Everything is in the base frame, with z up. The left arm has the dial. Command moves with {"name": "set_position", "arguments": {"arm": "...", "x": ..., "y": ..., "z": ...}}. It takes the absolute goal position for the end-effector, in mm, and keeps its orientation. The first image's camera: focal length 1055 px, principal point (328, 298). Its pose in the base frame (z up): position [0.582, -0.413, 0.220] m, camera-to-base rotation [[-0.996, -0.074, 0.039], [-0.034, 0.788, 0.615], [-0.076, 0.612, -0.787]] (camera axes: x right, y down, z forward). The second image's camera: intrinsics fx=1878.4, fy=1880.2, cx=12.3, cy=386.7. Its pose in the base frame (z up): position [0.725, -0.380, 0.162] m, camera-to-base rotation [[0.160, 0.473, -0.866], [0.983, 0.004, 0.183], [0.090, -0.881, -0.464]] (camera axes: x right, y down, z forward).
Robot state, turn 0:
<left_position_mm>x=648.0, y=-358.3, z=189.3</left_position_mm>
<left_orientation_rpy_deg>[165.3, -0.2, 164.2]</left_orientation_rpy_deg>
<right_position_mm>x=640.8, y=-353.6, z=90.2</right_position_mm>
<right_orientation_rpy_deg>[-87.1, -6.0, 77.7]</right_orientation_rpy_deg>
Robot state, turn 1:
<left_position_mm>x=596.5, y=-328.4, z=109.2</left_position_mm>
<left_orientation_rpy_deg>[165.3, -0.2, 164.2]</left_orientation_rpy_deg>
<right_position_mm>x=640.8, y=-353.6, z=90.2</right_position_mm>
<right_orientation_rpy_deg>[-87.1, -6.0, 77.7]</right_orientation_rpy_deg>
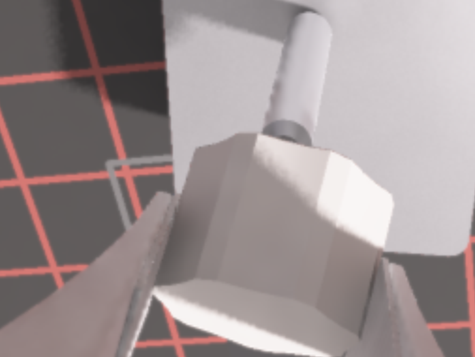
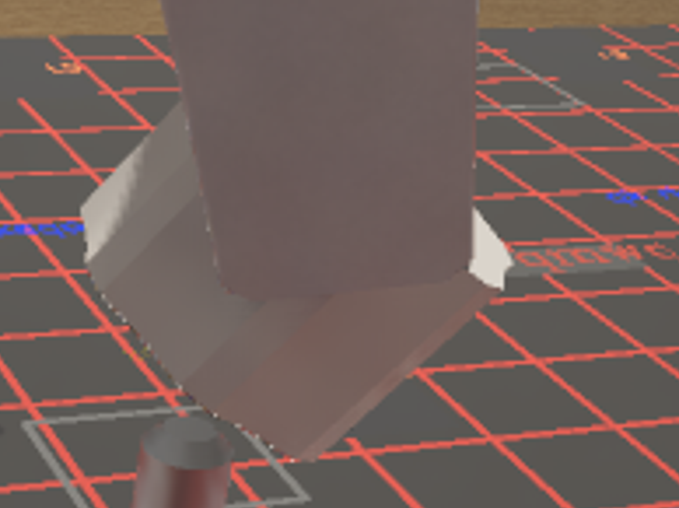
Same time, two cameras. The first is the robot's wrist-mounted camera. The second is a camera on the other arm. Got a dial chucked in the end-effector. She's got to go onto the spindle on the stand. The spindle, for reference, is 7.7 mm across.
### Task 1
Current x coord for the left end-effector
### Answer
596.5
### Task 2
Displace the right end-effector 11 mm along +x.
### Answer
{"name": "set_position", "arguments": {"arm": "right", "x": 651.8, "y": -353.6, "z": 90.2}}
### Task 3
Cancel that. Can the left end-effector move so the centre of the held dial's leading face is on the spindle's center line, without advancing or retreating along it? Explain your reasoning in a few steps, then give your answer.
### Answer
Now at x=596.5, y=-328.4, z=109.2
Move by x=2.1, y=-0.6, z=0.0
x: 596.5 + 2.1 = 598.6
y: -328.4 - 0.6 = -329.0
z: 109.2 + 0.0 = 109.2
Final answer: {"name": "set_position", "arguments": {"arm": "left", "x": 598.6, "y": -329.0, "z": 109.2}}
